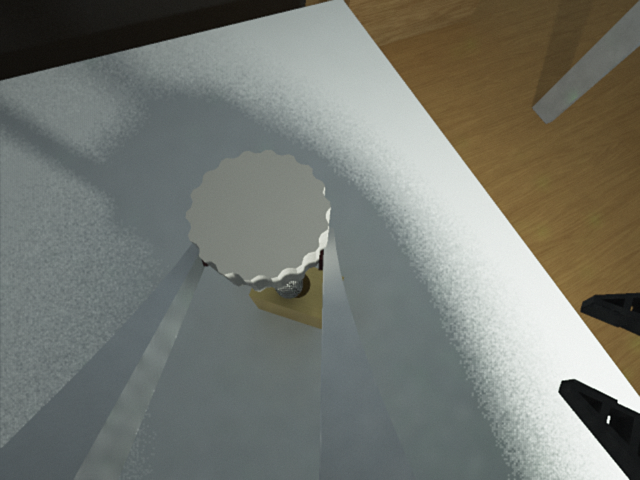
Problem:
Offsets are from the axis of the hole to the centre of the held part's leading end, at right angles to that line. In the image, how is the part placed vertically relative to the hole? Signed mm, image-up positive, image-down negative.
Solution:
-2.1 mm
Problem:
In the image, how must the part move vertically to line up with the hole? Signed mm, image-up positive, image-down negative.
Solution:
+2.1 mm
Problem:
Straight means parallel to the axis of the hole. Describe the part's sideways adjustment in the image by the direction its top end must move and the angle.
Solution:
Right, 5°
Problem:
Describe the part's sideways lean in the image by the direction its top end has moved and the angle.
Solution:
Left, 5°
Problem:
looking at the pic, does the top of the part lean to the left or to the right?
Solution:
left
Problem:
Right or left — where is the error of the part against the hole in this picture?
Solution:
Left
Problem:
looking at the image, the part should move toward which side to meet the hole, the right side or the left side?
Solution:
the right side
